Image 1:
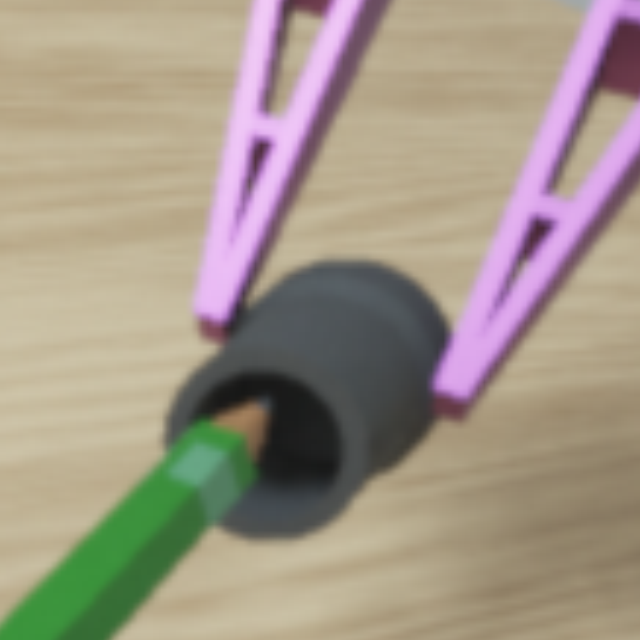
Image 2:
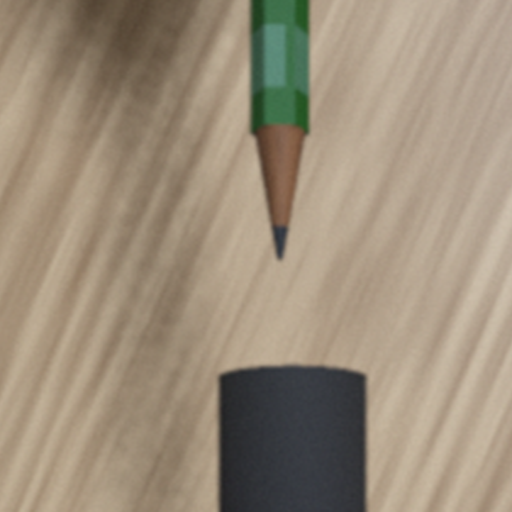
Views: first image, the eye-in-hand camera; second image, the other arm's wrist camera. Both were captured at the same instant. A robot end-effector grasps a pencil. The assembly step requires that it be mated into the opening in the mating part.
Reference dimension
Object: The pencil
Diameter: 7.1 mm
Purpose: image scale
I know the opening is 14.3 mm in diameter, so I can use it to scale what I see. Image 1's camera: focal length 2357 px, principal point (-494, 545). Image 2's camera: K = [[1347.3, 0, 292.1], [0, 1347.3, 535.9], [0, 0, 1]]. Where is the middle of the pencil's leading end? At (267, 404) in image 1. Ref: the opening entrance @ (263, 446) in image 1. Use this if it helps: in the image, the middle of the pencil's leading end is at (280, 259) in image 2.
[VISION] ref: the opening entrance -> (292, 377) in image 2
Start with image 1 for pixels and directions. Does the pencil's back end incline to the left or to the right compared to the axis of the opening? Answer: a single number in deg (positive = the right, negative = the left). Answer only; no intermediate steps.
0
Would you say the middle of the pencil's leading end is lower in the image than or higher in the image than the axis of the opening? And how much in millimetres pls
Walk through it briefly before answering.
Leading end at (267, 404), opening at (263, 446)
Gap along the axis ≈ 12.8 mm
Pushed straight in, it lands at (305, 366)
Its miss has a component of 85.4 px toward the top of the picture
Scale that way ≈ 10.72 px/mm
Offset = 85.4 / 10.72 = 8.0 mm
Final answer: Higher, 8.0 mm
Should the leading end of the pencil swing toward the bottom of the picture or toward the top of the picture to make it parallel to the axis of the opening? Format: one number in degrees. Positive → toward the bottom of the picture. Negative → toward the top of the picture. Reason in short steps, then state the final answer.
Leading end at (267, 404)
50 mm back along its center line: (62, 624)
If it were straight, that would be at (68, 595)
The difference has a component of 29.7 px toward the bottom of the picture
At about 13.63 px/mm, that's 29.7 / 13.63 = 2.2 mm
Its back end leans asin(2.2 / 50) = 3° that way, so its leading end points toward the top of the picture
Final answer: 3
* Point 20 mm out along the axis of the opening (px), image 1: (198, 511)
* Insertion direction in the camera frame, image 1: [0.53, -0.31, 0.79]
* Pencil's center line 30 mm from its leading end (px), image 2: (279, 17)
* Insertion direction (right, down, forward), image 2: [0.00, 1.00, -0.04]
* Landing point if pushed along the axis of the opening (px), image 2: (280, 366)
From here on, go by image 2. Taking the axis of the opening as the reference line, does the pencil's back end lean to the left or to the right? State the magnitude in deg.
0°
